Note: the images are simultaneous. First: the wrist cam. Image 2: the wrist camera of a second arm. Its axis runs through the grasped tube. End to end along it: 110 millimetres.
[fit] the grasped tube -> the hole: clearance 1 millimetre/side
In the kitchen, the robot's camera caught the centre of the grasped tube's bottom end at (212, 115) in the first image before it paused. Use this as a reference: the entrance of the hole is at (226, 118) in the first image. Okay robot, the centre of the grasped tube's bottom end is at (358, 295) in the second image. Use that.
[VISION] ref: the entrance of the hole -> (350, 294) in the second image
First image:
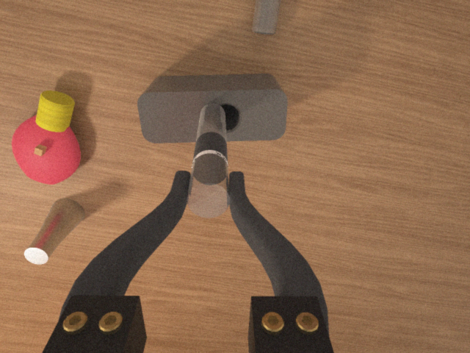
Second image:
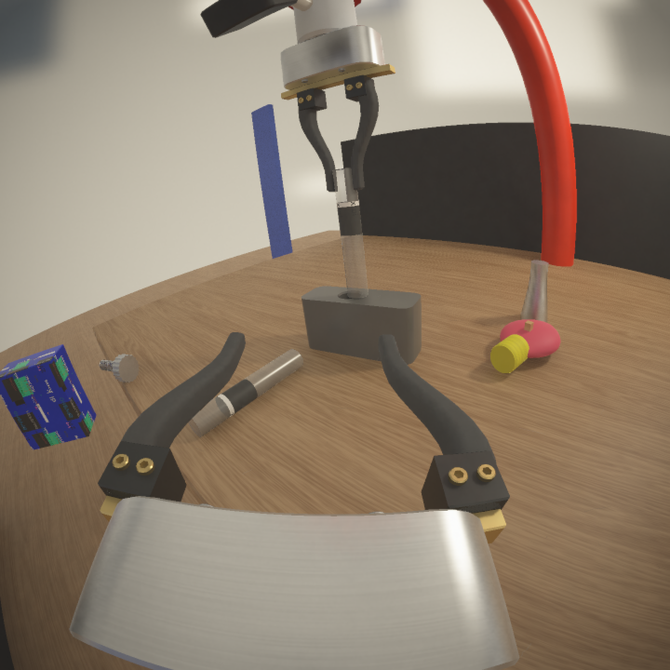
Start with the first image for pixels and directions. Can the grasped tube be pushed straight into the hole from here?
Not yet. Shift the grasped tube 9.8 mm right and 2.3 mm farther from the camera. Then guide it straight in.
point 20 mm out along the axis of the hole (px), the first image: (226, 128)
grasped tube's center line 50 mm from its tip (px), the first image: (211, 143)
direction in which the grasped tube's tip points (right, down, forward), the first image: [-0.04, -0.49, 0.87]
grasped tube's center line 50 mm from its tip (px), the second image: (352, 239)
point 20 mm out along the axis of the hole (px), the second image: (347, 273)
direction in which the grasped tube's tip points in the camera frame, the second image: [0.12, 0.90, 0.42]
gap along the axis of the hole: 0.6 mm
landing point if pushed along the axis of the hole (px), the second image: (358, 296)
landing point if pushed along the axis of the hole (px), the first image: (212, 114)
